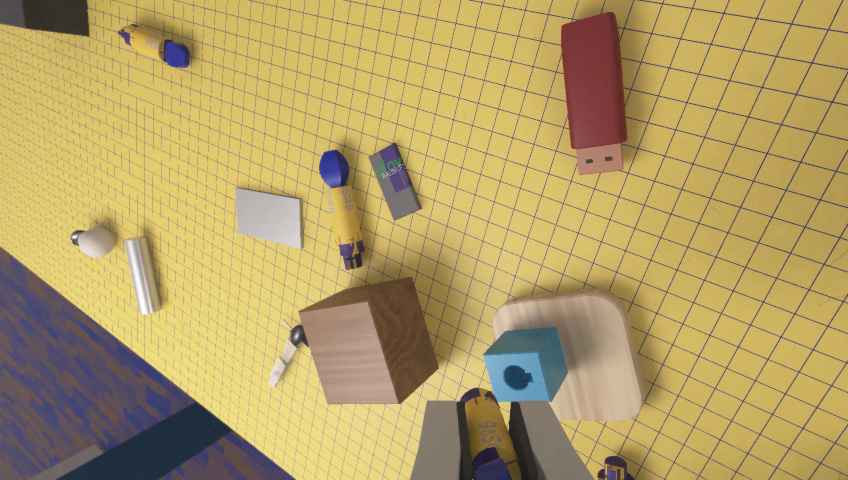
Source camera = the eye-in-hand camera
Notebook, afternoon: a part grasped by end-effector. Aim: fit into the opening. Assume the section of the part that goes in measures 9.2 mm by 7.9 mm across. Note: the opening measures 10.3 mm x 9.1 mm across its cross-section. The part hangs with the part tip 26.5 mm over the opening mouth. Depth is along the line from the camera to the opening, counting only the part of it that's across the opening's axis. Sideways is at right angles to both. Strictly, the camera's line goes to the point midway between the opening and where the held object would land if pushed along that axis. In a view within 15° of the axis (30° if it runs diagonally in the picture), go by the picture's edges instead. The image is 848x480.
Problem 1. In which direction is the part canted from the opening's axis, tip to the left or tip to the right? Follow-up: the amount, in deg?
Left, 21°
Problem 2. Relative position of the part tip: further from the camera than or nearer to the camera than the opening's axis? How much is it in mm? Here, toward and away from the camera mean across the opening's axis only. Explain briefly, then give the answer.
Tip at [476, 399], opening at [515, 378]
Gap along the axis ≈ 26.5 mm
Pushed straight in, it lands at [508, 361]
Its miss has a component of 7.7 px nearer to the camera
Scale that way ≈ 2.39 px/mm
Offset = 7.7 / 2.39 = 3.2 mm
Answer: Nearer, 3.2 mm
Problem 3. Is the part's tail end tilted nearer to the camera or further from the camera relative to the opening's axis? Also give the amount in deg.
Nearer, 25°
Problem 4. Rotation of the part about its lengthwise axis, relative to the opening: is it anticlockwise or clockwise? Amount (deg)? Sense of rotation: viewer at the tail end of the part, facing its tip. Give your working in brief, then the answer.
Across its tip, its midline runs from [462, 405] to [491, 394]
Matched to the opening, that would run from [462, 403] to [491, 395]
So it's rolled about 8° anticlockwise
Answer: Anticlockwise, 8°
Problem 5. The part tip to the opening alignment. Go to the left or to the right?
Right
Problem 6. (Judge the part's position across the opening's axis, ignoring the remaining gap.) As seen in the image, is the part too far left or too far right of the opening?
Too far left
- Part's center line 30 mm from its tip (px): [490, 453]
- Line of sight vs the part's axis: 25°
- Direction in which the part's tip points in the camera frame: [0.00, -0.09, 1.00]
